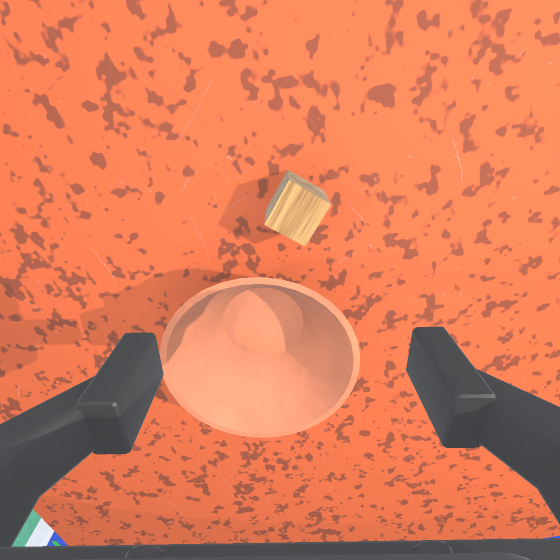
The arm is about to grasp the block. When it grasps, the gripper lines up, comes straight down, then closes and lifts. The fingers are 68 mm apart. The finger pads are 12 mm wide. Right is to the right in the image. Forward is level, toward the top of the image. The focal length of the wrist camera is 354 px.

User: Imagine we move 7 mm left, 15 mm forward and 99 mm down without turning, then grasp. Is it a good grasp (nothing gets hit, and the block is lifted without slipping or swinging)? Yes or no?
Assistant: Yes
